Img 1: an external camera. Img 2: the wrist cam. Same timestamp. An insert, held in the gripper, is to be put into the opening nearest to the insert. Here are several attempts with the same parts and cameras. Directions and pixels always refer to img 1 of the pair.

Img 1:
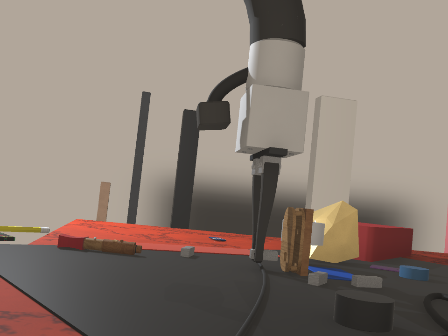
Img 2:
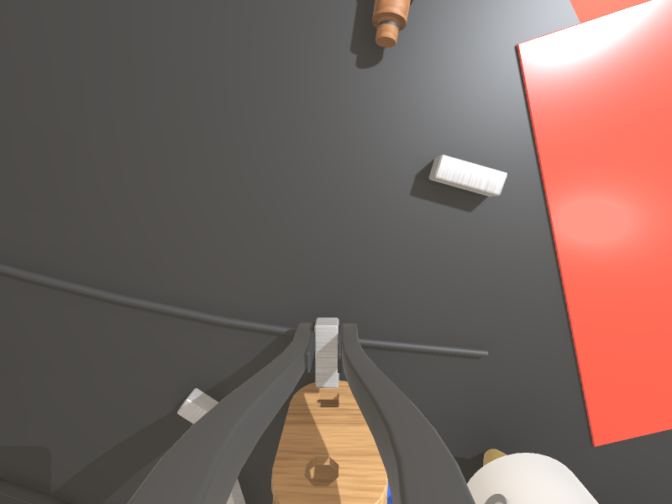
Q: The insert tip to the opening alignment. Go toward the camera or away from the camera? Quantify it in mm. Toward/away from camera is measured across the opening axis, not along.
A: 0.0 mm
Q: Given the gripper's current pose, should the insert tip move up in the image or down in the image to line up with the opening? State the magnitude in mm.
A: 0.0 mm
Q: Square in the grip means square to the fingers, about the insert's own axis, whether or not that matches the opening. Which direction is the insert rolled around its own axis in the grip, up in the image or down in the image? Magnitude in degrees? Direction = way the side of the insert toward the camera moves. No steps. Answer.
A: 0°

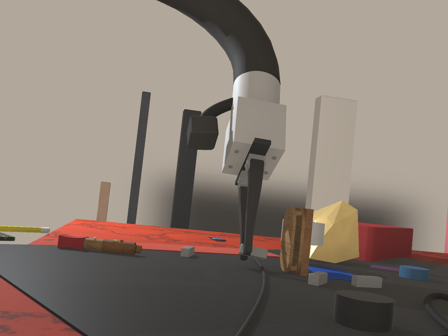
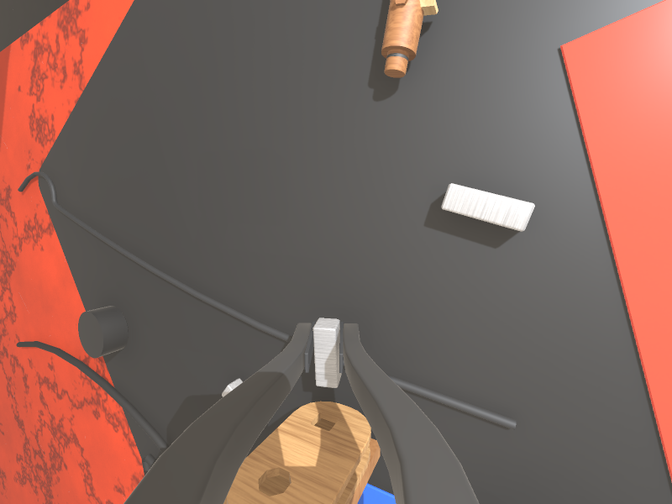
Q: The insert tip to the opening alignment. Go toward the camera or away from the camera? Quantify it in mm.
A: 1.6 mm toward
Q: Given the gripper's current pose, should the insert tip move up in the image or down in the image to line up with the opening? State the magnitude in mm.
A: 0.2 mm down
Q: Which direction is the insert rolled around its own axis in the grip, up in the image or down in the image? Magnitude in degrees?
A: 10° down

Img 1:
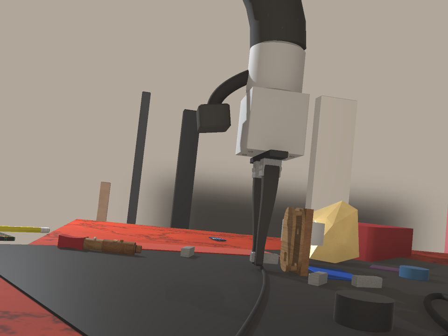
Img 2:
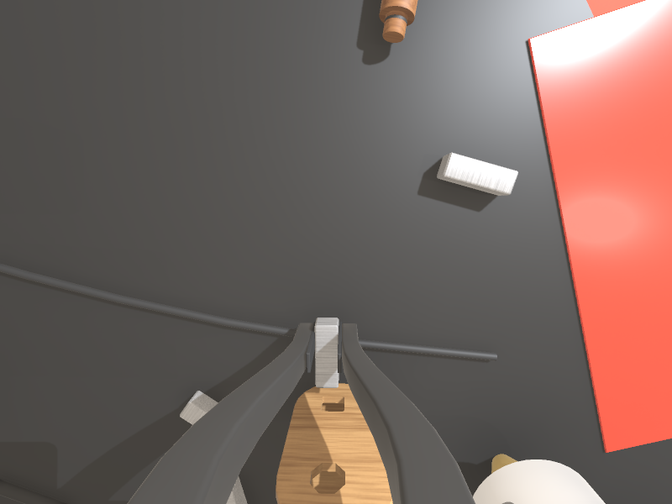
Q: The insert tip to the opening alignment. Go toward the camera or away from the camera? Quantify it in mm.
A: 2.0 mm away
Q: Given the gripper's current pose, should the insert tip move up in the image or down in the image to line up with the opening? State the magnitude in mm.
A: 3.0 mm up
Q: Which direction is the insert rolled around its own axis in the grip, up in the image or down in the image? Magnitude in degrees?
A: 0°

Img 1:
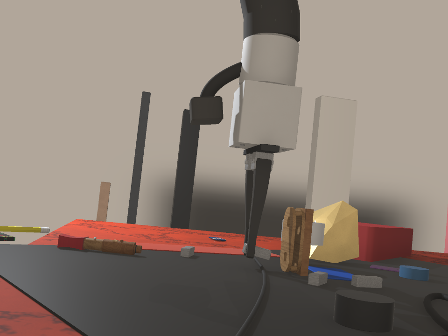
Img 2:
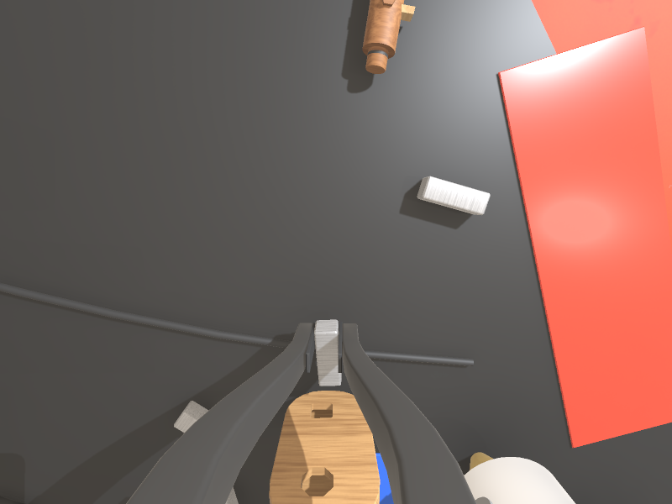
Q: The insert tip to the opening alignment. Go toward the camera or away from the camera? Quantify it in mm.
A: 4.1 mm toward
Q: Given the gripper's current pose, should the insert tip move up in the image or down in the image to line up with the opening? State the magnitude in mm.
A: 0.3 mm down
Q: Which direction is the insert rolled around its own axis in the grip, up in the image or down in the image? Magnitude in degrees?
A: 0°
